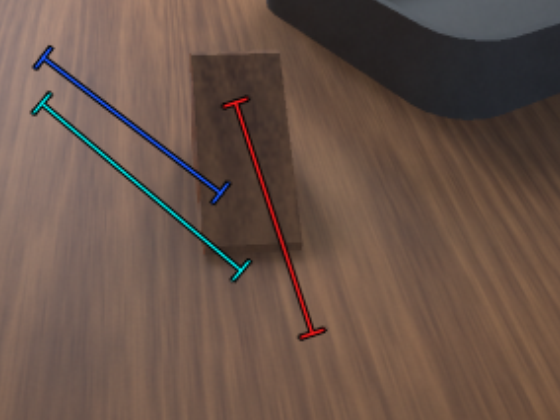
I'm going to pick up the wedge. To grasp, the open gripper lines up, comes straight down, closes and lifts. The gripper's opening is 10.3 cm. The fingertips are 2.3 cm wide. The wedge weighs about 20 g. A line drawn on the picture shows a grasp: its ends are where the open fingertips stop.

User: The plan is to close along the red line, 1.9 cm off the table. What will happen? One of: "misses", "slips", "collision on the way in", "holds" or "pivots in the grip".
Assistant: collision on the way in
